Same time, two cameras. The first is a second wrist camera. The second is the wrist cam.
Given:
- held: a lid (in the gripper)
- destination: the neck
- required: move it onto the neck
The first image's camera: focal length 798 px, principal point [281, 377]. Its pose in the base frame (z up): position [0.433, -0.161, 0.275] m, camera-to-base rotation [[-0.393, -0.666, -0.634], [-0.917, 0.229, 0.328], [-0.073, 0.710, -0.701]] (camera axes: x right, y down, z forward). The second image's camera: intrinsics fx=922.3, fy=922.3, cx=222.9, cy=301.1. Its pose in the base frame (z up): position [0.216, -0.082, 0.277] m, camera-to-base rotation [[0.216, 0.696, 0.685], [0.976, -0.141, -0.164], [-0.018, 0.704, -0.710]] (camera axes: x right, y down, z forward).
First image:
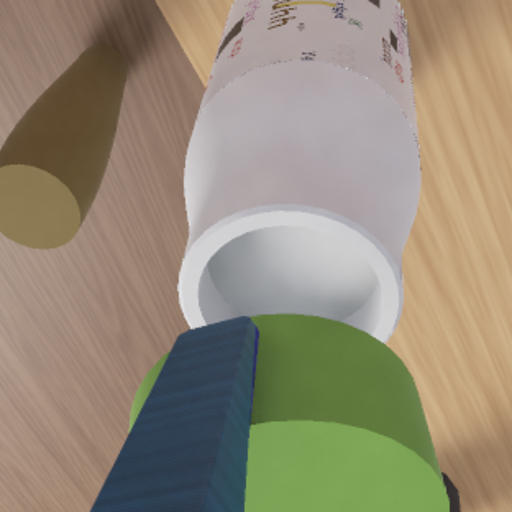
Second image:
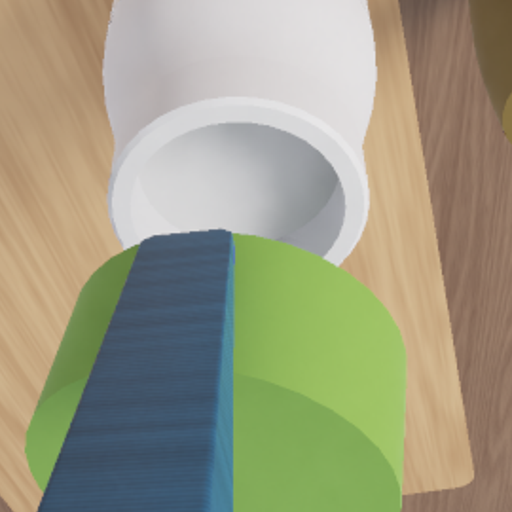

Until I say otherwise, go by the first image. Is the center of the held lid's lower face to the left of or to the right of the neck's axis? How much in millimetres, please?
0 mm
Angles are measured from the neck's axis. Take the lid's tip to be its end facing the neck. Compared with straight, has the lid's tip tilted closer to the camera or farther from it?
Farther from the camera.
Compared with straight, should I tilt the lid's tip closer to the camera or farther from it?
Closer to the camera.
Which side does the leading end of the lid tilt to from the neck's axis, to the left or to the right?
Left
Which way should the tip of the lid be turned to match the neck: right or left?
Right
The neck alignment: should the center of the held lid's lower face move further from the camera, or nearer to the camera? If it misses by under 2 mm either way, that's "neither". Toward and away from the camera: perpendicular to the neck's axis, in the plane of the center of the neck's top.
neither
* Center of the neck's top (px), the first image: [289, 303]
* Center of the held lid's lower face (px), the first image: [276, 427]
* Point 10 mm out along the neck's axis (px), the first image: [286, 333]
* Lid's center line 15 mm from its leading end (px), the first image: [281, 487]
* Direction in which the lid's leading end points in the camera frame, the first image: [-0.07, -0.67, 0.74]
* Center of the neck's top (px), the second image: [237, 212]
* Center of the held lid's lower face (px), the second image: [236, 356]
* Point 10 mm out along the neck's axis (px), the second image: [237, 246]
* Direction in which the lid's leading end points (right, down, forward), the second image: [0.17, -0.71, 0.68]
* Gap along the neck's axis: 38 mm
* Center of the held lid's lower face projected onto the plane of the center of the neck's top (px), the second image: [237, 213]
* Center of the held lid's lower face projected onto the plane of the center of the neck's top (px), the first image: [289, 302]
